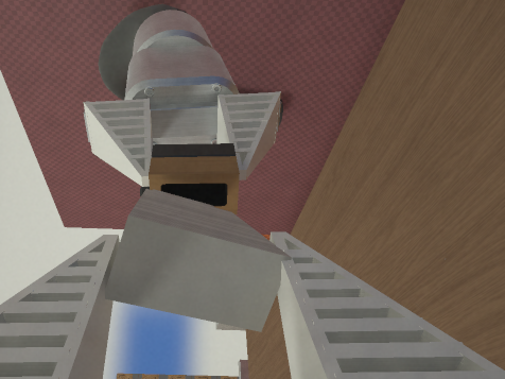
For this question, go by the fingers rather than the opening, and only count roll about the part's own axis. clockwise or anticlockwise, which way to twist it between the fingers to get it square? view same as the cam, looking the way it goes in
anticlockwise
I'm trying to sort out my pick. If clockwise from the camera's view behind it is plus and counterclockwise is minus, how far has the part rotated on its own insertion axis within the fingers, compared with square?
19.4°
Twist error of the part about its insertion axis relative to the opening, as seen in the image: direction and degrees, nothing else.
clockwise 20.6°
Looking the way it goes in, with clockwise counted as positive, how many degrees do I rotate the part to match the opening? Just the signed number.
-20.6
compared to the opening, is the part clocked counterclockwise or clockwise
clockwise
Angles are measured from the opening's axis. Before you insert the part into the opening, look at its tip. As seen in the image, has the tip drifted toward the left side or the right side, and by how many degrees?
The left side, 7.2 degrees
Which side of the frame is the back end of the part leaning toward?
Right
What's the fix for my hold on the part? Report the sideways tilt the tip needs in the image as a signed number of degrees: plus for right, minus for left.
7.2°
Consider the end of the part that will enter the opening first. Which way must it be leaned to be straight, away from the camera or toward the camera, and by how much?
Toward the camera, 18.3°
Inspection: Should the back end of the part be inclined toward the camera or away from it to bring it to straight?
The back end should be inclined 18.3° away from the camera.
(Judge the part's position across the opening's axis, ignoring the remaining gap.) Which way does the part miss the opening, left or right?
left
